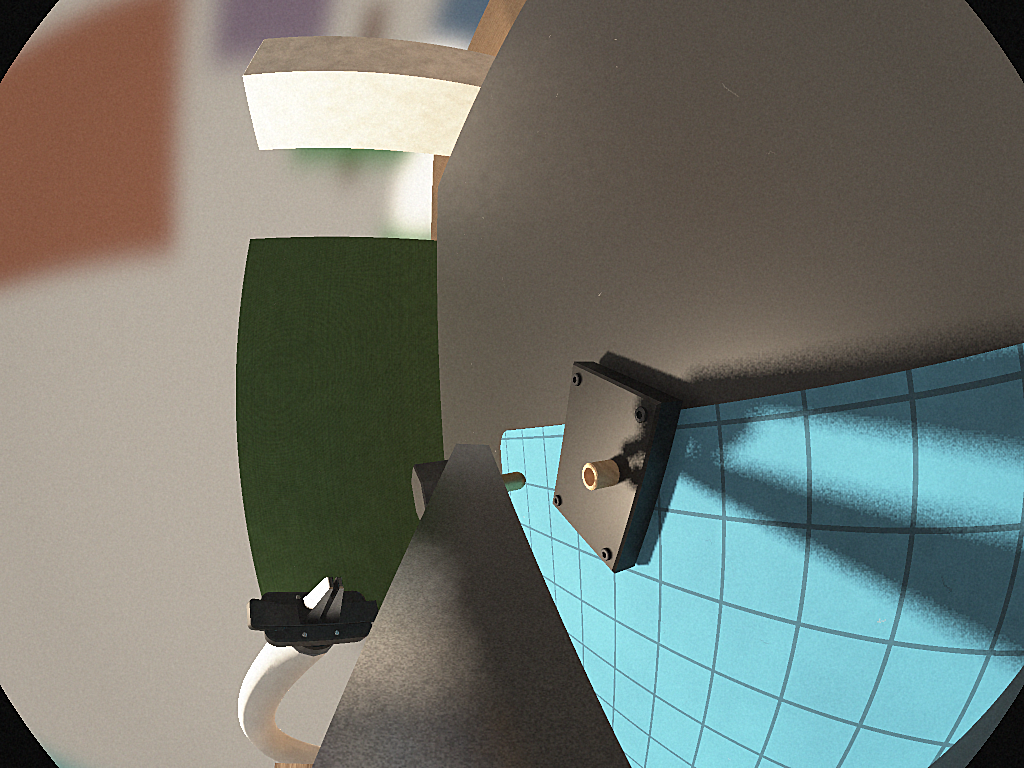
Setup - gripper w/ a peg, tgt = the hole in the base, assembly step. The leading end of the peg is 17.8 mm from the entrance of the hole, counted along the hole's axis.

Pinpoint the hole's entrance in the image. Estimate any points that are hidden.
(589, 476)
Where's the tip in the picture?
(524, 479)
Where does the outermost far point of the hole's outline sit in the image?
(584, 477)
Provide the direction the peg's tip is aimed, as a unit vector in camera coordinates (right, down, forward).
[0.90, -0.07, 0.44]
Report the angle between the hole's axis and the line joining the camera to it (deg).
56.9°
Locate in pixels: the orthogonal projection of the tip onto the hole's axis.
(539, 485)
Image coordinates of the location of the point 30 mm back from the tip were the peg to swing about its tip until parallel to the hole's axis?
(431, 489)
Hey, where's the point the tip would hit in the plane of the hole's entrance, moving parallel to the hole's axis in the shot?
(572, 471)
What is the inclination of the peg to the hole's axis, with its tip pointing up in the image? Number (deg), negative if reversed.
3.6
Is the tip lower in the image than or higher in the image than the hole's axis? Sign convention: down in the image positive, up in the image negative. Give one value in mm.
-2.6
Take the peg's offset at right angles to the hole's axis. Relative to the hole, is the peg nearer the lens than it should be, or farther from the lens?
Farther
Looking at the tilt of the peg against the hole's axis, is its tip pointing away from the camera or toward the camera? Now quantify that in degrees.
Away, 2.5°
